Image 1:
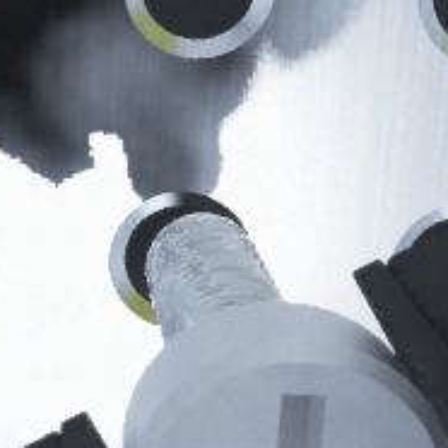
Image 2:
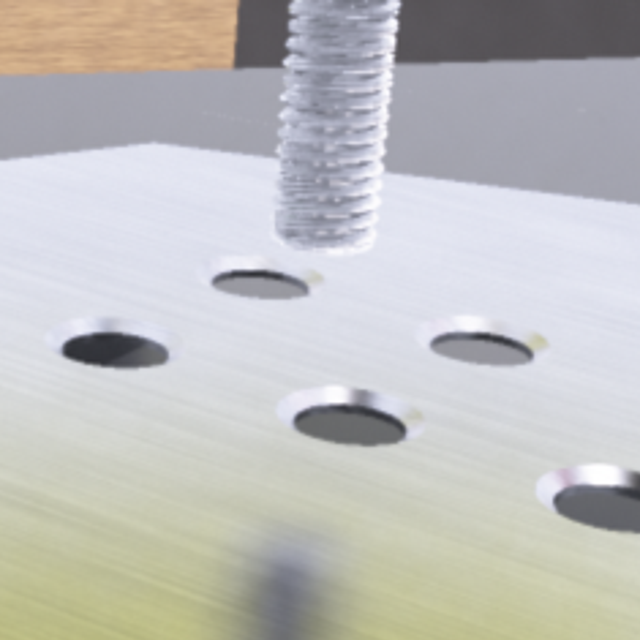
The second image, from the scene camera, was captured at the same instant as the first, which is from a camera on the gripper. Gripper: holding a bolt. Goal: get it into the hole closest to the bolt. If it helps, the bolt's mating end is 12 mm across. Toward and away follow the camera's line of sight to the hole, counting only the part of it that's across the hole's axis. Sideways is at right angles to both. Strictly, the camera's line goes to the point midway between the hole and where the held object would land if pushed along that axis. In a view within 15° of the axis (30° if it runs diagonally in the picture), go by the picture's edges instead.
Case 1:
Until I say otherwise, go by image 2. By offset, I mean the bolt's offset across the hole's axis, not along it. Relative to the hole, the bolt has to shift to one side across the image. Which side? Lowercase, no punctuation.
right

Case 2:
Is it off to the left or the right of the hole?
left

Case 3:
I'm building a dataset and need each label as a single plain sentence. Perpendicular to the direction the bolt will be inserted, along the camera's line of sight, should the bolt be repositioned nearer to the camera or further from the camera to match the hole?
It should be repositioned nearer to the camera.

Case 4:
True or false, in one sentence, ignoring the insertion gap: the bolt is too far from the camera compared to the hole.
True, it is too far from the camera.

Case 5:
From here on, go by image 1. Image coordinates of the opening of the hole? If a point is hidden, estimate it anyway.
[180, 261]

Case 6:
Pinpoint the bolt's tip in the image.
[201, 264]

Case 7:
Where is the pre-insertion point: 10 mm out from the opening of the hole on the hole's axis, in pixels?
[190, 288]

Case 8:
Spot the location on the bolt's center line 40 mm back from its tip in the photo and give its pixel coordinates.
[261, 417]

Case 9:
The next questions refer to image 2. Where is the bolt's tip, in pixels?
[322, 239]

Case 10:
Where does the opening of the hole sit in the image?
[351, 415]

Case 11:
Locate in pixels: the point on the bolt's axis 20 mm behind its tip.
[339, 60]

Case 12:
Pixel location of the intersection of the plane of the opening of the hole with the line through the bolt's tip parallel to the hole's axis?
[305, 403]

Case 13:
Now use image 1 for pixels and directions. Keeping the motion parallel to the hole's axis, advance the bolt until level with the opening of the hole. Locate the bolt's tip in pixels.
[180, 214]

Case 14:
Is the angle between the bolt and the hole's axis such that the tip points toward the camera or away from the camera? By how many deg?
0°
